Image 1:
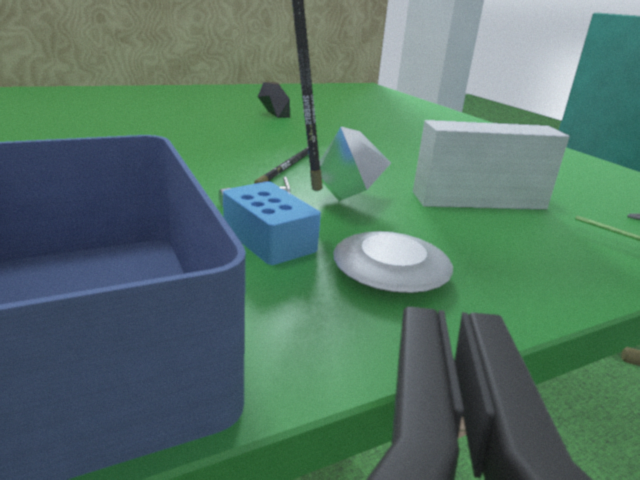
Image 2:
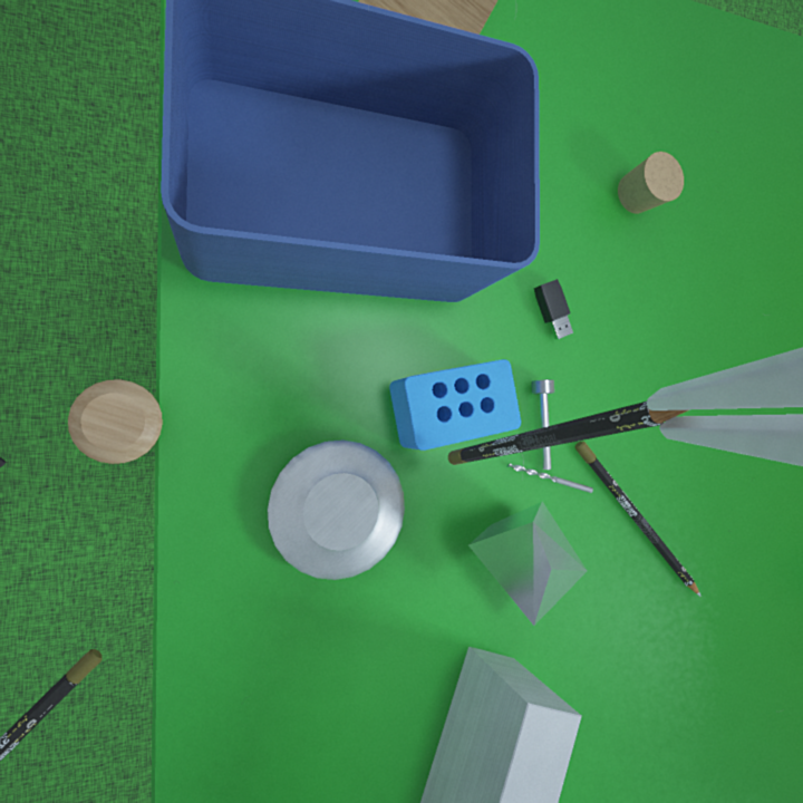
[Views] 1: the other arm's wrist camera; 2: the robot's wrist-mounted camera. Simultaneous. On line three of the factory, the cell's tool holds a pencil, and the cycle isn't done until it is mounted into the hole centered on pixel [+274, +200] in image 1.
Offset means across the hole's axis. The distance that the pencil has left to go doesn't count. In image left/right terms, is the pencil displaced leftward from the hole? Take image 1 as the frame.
No
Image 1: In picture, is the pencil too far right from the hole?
Yes
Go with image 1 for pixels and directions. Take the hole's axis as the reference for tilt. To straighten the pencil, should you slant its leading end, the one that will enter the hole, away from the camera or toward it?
toward
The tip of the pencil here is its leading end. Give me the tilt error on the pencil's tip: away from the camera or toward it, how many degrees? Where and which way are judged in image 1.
Away from the camera, 2°
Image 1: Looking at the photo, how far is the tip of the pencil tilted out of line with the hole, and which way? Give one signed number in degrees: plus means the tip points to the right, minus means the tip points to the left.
10°
